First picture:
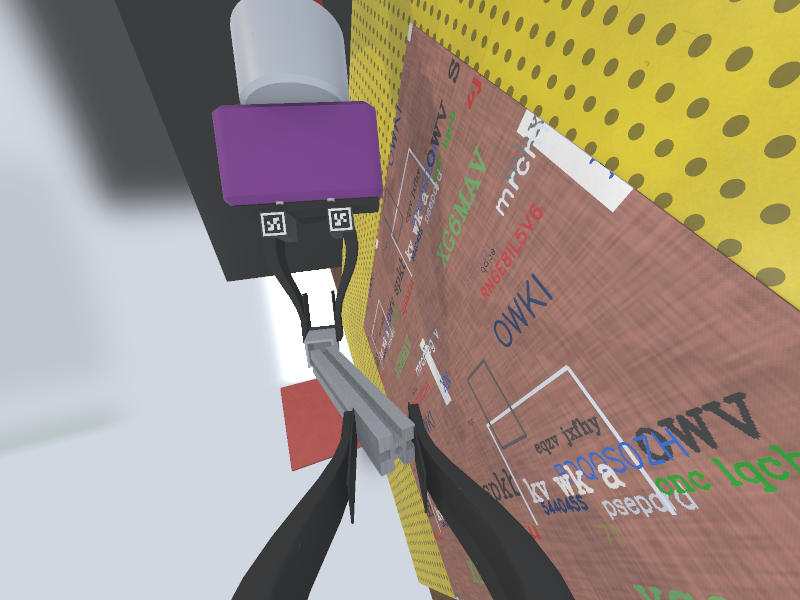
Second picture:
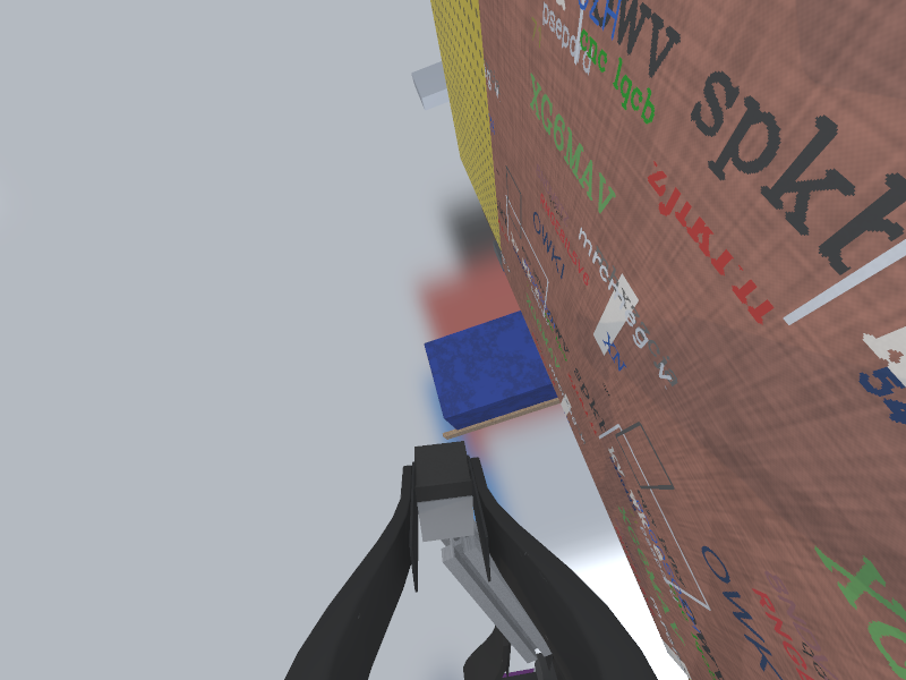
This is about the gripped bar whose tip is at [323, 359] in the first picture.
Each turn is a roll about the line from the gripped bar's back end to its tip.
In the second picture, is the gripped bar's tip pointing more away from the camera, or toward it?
Toward
